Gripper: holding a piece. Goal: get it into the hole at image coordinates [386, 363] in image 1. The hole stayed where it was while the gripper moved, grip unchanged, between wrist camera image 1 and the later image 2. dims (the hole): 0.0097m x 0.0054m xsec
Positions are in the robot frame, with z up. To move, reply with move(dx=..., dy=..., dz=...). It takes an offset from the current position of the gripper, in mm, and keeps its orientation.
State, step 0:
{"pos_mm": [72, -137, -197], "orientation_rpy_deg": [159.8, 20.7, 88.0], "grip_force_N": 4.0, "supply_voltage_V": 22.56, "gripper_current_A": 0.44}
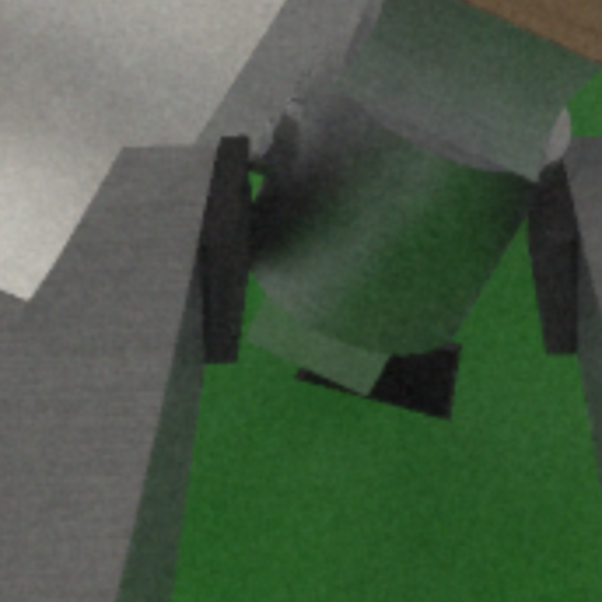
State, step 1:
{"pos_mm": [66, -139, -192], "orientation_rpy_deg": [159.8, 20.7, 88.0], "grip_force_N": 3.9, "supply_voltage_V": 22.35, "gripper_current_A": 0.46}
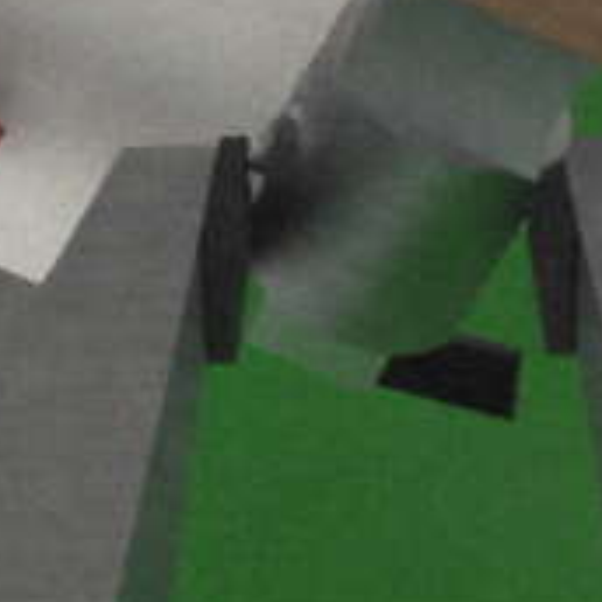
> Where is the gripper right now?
[66, -139, -192]
